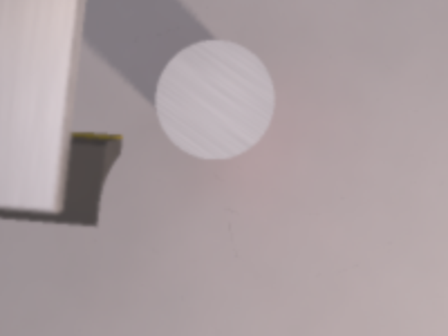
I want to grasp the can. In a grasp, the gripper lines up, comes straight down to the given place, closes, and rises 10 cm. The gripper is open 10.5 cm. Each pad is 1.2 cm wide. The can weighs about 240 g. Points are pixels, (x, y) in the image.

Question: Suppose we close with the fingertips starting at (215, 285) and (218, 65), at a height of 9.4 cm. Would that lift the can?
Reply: No.
